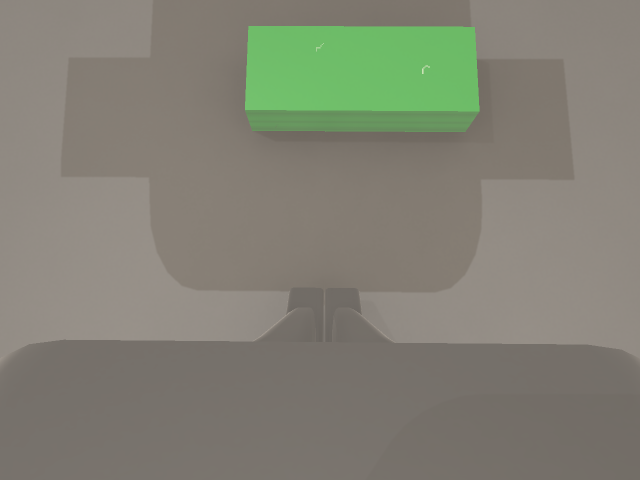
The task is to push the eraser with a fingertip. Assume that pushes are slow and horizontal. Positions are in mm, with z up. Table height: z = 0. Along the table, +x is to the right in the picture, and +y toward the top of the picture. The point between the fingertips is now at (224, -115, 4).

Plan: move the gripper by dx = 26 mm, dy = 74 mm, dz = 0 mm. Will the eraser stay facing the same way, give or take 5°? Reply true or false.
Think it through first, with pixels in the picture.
The push goes from (324, 306) to (421, 19).
In the picture, it goes mostly up.
The center of mass is at (359, 80).
The push's line passes right of the center of mass.
Pushing up, right of the center of mass, turns it counterclockwise.
Answer: false
